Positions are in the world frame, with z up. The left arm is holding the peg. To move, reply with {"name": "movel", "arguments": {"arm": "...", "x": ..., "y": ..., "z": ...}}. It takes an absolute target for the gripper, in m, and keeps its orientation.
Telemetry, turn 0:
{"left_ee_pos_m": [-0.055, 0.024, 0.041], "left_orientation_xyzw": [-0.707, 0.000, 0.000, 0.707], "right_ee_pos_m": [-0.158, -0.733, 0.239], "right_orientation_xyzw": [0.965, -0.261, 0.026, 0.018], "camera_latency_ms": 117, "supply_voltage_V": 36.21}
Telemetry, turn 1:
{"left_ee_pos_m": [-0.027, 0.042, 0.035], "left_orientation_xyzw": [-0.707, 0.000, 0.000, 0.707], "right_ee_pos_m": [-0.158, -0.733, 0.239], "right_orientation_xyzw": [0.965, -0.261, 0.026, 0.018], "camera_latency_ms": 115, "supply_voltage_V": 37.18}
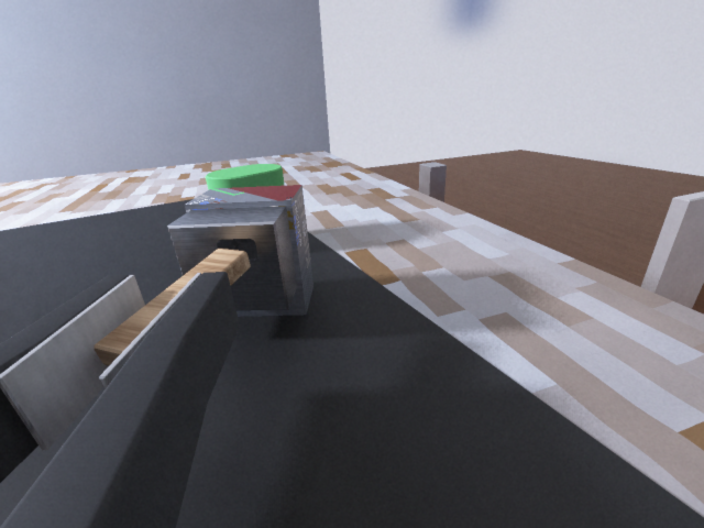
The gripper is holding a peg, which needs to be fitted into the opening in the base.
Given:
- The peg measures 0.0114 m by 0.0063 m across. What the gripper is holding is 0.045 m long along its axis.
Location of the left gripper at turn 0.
[-0.055, 0.024, 0.041]
